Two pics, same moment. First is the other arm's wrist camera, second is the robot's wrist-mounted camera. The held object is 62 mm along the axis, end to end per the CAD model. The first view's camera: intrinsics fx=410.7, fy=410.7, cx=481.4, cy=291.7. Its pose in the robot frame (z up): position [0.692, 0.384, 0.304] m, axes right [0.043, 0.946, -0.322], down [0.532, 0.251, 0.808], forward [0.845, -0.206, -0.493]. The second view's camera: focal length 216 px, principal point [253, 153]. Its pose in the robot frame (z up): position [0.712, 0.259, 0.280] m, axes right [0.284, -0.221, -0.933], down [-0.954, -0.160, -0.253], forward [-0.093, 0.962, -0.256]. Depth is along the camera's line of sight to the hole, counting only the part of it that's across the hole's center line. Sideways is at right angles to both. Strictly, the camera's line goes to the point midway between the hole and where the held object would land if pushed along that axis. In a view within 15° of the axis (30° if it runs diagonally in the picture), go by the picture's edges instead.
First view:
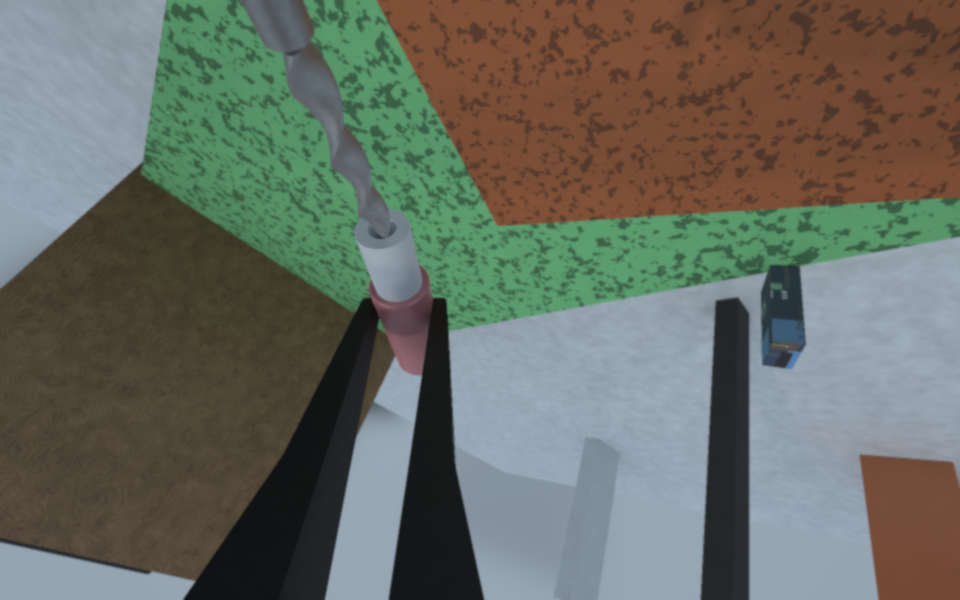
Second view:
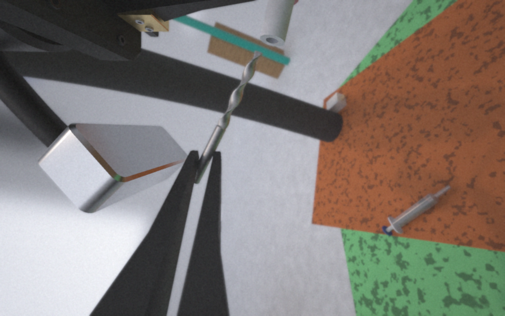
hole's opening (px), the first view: [382, 228]
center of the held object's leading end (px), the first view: [380, 226]
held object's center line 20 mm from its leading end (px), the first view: [341, 145]
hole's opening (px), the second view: [272, 40]
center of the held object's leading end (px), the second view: [258, 52]
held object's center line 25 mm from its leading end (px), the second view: [231, 107]
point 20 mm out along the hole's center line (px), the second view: [260, 91]
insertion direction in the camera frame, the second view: [0.22, -0.97, -0.11]
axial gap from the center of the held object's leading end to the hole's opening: 5 mm
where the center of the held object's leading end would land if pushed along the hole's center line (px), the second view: [261, 40]
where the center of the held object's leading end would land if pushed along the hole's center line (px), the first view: [386, 246]

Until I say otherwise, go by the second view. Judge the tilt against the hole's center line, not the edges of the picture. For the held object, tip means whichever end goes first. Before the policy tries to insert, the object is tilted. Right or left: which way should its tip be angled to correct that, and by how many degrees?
Left, 15 degrees

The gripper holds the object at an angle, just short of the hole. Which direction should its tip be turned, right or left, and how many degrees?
Left, 15 degrees

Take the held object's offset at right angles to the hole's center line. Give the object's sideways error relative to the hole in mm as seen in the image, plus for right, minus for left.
-4 mm

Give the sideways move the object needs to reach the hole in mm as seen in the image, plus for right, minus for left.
+4 mm

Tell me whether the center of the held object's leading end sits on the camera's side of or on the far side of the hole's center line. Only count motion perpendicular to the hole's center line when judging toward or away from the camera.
far side

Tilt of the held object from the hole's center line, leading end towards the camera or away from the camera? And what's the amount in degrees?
3° towards

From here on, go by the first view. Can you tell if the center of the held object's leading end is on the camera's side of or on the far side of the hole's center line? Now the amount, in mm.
5 mm to the camera's side

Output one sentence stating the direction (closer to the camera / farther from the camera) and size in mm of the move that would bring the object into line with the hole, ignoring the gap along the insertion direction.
Move it 5 mm farther from the camera.

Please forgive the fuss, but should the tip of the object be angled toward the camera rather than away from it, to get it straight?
Yes

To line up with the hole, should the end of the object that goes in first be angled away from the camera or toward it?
toward
